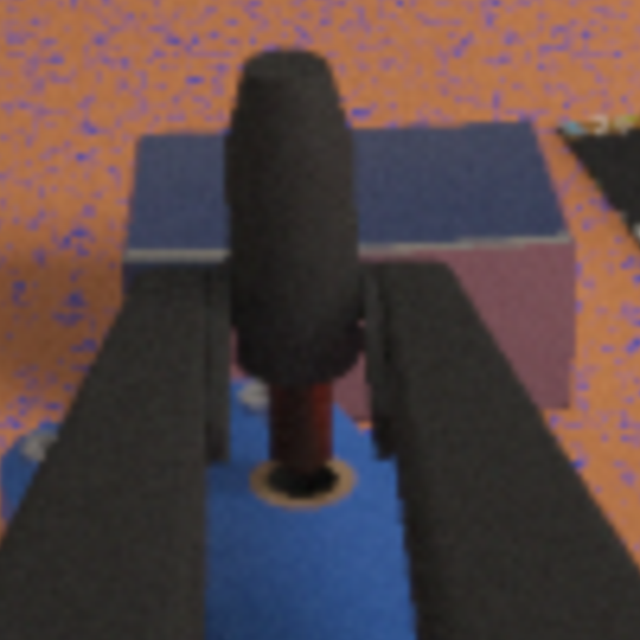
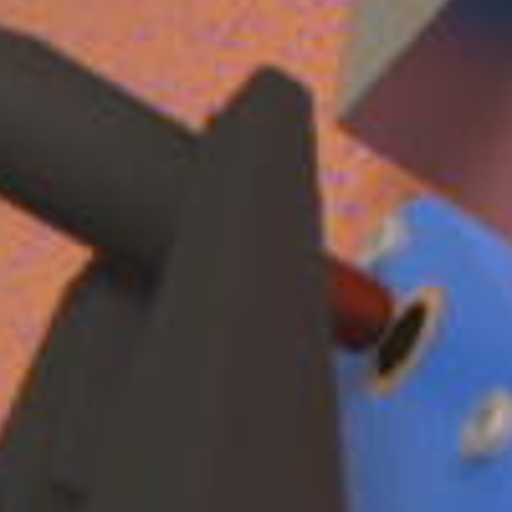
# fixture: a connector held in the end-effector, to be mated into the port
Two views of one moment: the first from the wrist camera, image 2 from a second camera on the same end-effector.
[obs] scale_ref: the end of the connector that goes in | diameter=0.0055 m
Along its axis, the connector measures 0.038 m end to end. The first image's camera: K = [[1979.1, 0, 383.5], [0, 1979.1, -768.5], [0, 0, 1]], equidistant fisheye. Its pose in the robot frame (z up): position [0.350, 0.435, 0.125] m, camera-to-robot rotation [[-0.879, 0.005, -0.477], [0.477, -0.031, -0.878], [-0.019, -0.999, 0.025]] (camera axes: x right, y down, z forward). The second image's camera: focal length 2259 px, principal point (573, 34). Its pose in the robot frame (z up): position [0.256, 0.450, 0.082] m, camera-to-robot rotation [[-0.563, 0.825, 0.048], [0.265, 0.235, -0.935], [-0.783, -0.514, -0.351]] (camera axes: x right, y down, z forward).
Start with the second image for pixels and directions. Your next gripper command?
It's lined up and straight, so push it straight in.
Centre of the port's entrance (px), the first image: (302, 479)
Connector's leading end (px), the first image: (301, 461)
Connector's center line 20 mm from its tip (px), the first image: (293, 263)
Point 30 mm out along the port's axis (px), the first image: (290, 177)
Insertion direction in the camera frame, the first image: [0.02, 1.00, -0.03]
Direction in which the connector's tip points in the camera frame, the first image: [0.02, 1.00, -0.03]
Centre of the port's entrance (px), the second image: (402, 339)
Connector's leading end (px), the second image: (378, 325)
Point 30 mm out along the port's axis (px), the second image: (33, 126)
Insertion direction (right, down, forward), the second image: [0.78, 0.51, 0.35]
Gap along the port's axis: 2.0 mm
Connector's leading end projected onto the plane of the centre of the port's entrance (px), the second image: (402, 339)
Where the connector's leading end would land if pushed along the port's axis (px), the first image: (302, 480)
